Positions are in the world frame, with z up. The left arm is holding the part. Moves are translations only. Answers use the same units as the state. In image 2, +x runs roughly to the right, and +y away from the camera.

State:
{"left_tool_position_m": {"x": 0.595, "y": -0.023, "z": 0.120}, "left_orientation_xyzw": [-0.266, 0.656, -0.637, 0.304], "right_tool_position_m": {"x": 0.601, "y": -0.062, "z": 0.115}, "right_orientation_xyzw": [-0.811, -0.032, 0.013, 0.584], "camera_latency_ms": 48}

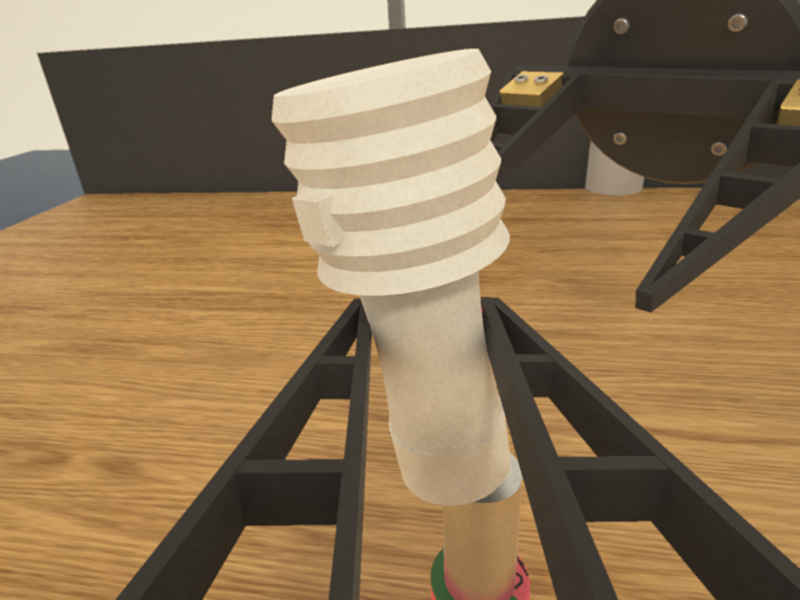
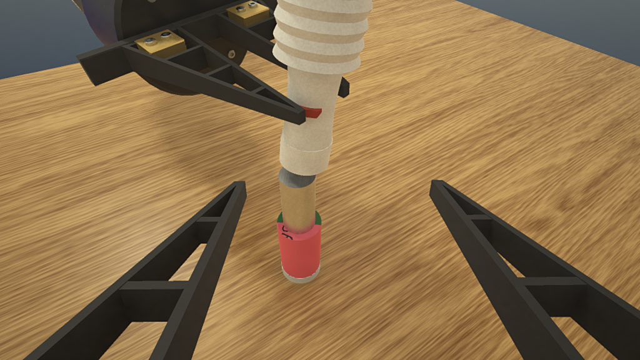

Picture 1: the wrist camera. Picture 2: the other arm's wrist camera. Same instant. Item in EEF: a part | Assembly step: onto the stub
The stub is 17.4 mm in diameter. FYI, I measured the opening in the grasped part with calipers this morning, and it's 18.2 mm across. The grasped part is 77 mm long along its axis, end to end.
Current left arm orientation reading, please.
[-0.266, 0.656, -0.637, 0.304]
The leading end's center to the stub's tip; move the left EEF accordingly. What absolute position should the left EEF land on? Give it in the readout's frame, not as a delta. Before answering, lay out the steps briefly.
Now at {"x": 0.595, "y": -0.023, "z": 0.120}
Move by {"x": -0.003, "y": -0.005, "z": -0.004}
x: 0.595 - 0.003 = 0.592
y: -0.023 - 0.005 = -0.028
z: 0.120 - 0.004 = 0.116
=> {"x": 0.592, "y": -0.028, "z": 0.116}
